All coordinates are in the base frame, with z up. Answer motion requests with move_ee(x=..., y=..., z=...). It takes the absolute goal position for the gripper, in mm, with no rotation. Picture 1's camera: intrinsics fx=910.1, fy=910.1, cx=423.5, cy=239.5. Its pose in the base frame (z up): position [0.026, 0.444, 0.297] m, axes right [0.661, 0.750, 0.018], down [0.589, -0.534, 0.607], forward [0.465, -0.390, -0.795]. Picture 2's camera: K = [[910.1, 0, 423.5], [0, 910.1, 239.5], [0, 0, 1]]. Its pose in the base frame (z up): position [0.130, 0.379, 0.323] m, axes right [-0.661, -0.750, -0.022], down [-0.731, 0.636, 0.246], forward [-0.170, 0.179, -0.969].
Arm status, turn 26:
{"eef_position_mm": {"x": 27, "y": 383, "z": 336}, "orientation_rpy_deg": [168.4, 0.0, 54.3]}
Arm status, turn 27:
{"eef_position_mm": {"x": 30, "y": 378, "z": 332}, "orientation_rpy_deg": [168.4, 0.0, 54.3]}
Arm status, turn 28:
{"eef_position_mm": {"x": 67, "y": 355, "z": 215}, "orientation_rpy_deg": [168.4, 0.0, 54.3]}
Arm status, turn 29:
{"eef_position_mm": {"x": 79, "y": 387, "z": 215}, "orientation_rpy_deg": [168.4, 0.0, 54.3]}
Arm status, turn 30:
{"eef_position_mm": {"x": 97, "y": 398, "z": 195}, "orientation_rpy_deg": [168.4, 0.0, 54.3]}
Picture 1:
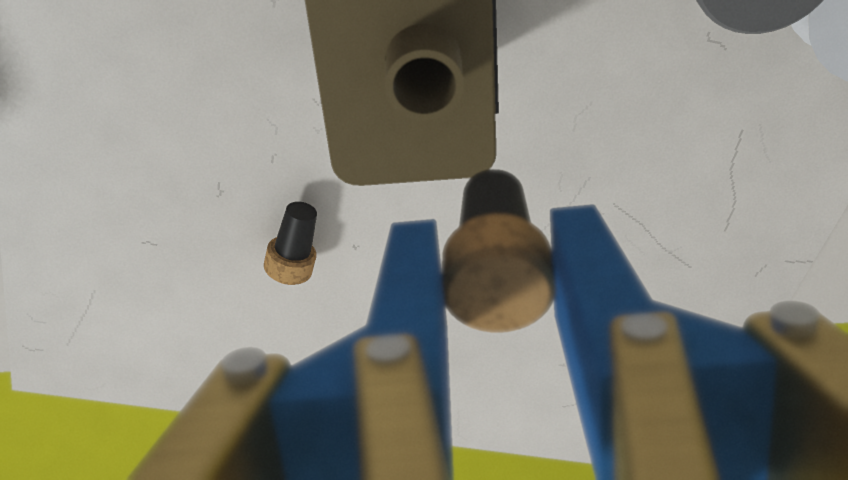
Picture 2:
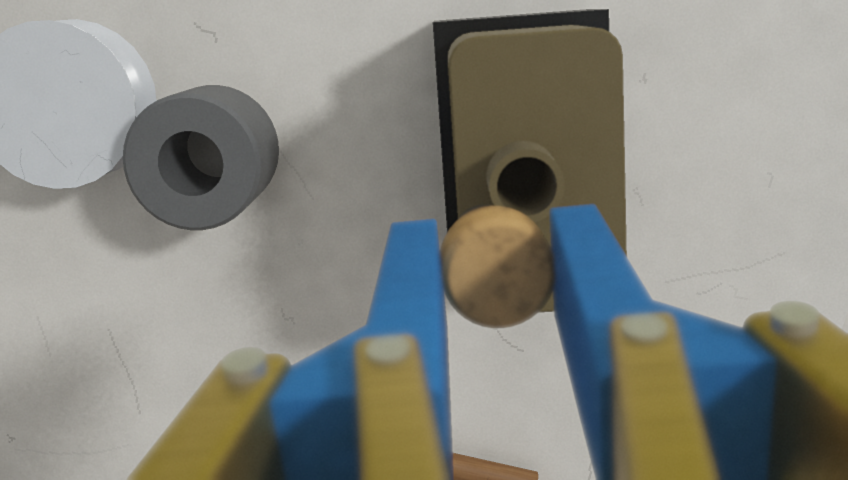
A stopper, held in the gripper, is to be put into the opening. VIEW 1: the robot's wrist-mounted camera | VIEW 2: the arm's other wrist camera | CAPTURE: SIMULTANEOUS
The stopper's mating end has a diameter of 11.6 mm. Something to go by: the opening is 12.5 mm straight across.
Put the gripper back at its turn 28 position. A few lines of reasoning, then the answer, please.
Now at {"x": 97, "y": 398, "z": 195}
Move by {"x": -30, "y": -43, "z": 20}
x: 97 - 30 = 67
y: 398 - 43 = 355
z: 195 + 20 = 215
So: move_ee(x=67, y=355, z=215)
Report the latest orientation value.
[168.4, 0.0, 54.3]
